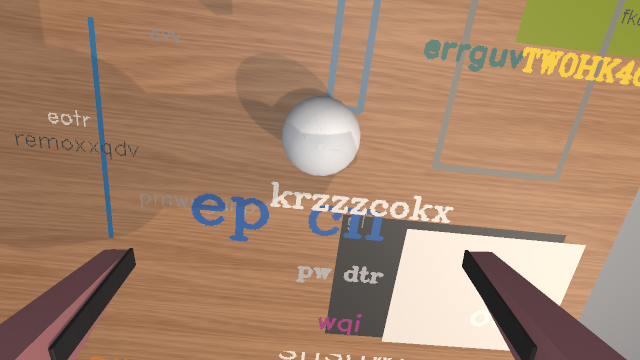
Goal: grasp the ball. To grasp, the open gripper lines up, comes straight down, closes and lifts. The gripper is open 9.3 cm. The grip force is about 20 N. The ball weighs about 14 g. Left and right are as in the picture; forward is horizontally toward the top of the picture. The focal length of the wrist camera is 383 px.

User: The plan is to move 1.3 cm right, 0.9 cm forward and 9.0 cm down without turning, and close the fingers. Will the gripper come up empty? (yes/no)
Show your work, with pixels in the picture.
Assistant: Open fingertips: (236, 137) and (424, 140)
Their height above the table: 0.2 cm
Way in: clear.
The fingers overlap it by 3.3 cm from their tips.
Width at the pads: 3.4 cm
Once gripped, the pads press on it about 15° from head-on.
Weight: about 14 g
Center of mass: (320, 136), 0.6 cm horizontally from the middle of where it's gripped
The pads can hold that.
Answer: no
